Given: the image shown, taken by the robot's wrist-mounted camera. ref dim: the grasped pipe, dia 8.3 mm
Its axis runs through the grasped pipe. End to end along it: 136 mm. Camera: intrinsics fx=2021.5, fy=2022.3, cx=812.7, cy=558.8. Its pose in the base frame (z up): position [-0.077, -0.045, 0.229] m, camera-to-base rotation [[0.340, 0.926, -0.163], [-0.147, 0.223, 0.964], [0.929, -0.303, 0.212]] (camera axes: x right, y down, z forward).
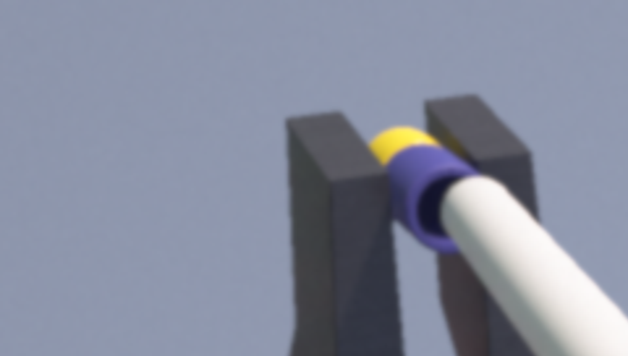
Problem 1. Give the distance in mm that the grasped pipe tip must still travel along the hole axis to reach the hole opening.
6.9 mm

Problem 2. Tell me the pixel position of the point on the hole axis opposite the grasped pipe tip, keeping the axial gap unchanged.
(467, 223)

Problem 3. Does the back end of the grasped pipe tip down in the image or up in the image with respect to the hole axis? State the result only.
Up

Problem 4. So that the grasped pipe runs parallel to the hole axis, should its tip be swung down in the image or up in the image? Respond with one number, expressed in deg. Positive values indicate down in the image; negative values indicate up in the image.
-4

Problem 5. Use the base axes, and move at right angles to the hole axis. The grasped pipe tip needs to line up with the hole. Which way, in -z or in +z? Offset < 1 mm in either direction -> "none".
-z

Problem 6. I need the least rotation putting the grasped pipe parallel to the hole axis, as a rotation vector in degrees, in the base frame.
[-6, -4, 5]

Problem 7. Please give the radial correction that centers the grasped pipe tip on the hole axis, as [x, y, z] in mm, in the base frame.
[0.7, 0.3, -1.5]

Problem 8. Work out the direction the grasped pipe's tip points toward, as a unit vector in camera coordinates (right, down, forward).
[-0.30, -0.33, 0.90]

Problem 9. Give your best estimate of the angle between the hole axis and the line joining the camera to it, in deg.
20

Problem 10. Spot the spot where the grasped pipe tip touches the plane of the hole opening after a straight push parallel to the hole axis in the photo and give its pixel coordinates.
(460, 200)

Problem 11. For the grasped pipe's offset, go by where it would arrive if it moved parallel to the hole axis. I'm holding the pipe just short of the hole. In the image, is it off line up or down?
up

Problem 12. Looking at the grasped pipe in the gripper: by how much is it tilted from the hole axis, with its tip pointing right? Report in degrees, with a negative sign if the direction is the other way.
8

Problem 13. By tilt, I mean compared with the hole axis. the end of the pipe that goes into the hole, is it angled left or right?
right

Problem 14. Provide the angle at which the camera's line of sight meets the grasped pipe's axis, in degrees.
13

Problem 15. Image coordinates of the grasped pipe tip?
(477, 213)
